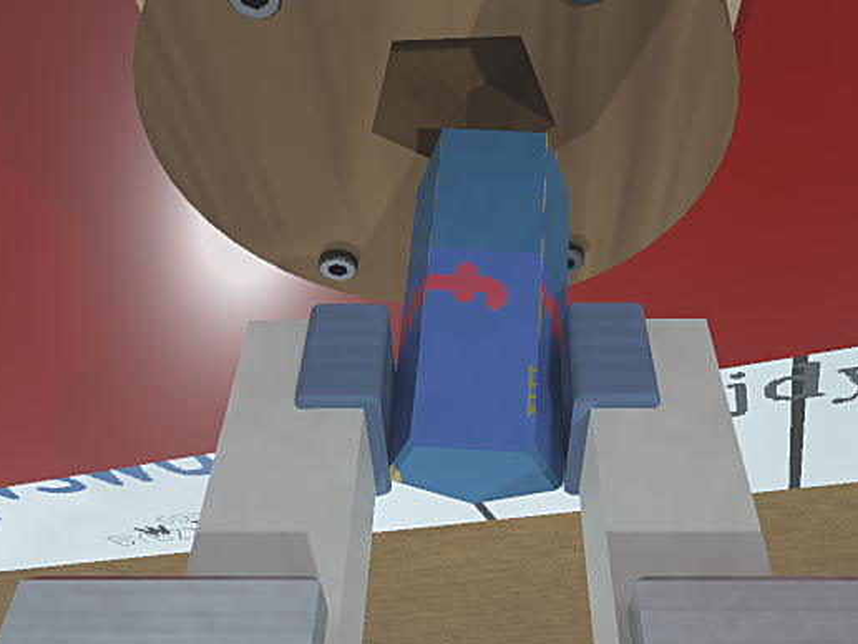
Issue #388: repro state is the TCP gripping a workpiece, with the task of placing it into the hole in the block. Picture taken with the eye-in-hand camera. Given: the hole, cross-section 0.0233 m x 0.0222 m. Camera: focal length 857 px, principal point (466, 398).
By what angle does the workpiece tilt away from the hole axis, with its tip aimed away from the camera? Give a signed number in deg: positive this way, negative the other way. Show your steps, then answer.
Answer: Tip at (493, 173)
30 mm back along its center line: (478, 384)
If it were straight, that would be at (496, 379)
The difference has a component of 5.7 px away from the camera
At about 4.27 px/mm, that's 5.7 / 4.27 = 1.3 mm
Its back end leans asin(1.3 / 30) = 2° that way, so its tip points toward the camera
Answer: -2
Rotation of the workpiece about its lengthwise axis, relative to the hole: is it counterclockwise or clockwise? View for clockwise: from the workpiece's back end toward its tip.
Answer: clockwise
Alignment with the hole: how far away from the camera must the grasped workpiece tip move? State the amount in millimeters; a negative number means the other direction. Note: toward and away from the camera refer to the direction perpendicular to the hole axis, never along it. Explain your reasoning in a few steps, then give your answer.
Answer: Tip at (493, 173), hole at (461, 105)
Gap along the axis ≈ 4.1 mm
Pushed straight in, it lands at (493, 149)
Its miss has a component of 43.9 px away from the camera
Scale that way ≈ 5.89 px/mm
Offset = 43.9 / 5.89 = 7.5 mm
Answer: -7.5
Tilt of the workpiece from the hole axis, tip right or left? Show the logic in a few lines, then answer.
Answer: Tip at (493, 173)
30 mm back along its center line: (478, 384)
If it were straight, that would be at (496, 379)
The difference has a component of 17.8 px left
At about 8.91 px/mm, that's 17.8 / 8.91 = 2.0 mm
Its back end leans asin(2.0 / 30) = 4° that way, so its tip points right
Answer: right
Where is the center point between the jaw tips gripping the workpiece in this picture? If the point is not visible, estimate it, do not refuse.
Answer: (477, 355)
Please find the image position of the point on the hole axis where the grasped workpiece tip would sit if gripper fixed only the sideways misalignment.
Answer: (461, 130)
